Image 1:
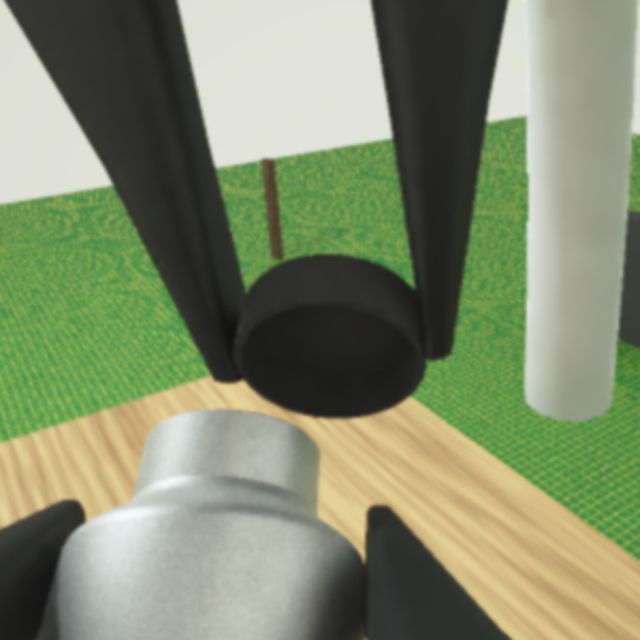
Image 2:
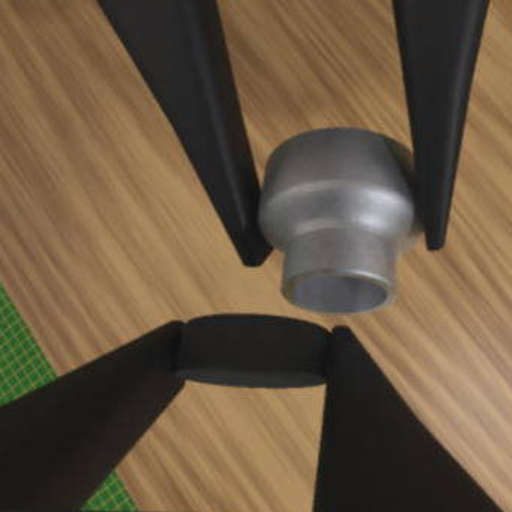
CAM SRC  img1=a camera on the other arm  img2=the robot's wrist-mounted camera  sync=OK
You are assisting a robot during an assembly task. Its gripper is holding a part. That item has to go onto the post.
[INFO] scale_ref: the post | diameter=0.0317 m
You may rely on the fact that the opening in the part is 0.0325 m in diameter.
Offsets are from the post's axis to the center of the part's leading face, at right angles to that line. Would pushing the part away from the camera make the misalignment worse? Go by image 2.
No
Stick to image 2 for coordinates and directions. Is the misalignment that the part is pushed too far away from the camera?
No
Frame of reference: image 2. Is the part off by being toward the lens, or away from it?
Toward the lens, 4.2 mm.
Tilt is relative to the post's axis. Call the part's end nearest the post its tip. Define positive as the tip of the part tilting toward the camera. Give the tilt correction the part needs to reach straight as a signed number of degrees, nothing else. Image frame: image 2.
-6
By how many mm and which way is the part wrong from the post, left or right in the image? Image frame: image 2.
19.7 mm left
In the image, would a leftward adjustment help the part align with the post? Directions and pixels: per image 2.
No
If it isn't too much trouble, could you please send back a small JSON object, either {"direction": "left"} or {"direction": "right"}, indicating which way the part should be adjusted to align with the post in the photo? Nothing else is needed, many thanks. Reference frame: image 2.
{"direction": "right"}
